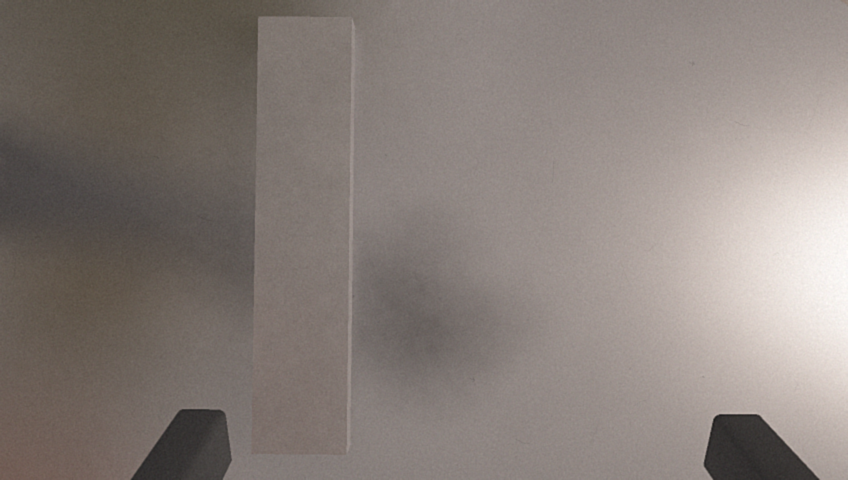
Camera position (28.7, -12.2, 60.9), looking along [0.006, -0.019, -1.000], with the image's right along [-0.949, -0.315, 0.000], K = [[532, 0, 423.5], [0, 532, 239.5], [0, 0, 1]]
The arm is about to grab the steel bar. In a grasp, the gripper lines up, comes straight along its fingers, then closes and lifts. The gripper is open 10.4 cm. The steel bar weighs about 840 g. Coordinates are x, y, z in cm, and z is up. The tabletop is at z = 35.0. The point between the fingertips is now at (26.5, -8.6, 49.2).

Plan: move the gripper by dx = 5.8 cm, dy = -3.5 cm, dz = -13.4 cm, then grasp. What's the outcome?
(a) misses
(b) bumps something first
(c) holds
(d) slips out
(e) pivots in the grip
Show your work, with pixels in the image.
Open fingertips: (241, 227) and (461, 229)
Their height above the table: 0.8 cm
Way in: clear.
The fingers overlap it by 0.7 cm from their tips.
Width at the pads: 4.3 cm
Once gripped, the pads press on it head-on.
Weight: about 840 g
Center of mass: (305, 234)
The pads can hold that.
Answer: c

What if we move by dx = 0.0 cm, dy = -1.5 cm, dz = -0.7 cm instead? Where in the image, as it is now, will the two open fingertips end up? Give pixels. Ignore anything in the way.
(262, 362) and (711, 366)
